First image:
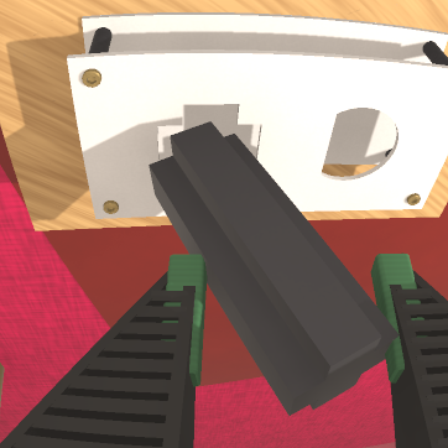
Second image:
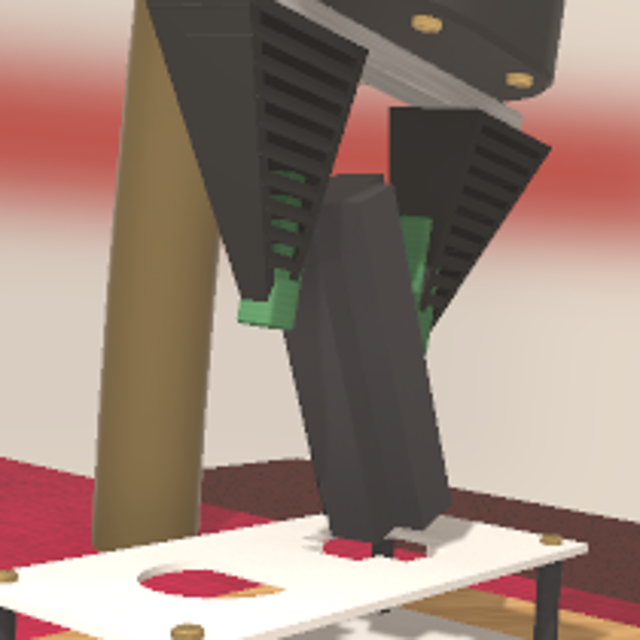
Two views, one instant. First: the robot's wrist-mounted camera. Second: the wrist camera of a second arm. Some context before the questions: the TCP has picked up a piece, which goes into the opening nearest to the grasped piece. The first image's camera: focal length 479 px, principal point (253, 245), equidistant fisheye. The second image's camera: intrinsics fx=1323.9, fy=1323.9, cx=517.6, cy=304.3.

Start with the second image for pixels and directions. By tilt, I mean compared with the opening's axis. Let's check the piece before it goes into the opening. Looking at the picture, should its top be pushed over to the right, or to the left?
Right
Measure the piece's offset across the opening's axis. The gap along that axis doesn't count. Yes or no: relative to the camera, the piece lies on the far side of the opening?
Yes
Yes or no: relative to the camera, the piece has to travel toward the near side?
Yes
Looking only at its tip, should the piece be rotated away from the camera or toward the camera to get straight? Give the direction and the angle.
Toward the camera, 18°
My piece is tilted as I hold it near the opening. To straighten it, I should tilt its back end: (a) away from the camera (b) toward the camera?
a
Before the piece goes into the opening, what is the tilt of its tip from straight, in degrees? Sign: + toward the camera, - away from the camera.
-18°
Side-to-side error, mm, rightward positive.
2.0 mm
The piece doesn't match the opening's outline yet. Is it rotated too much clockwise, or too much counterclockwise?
It's rotated too much counterclockwise.
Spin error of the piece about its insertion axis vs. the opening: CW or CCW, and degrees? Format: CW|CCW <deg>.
CCW 6
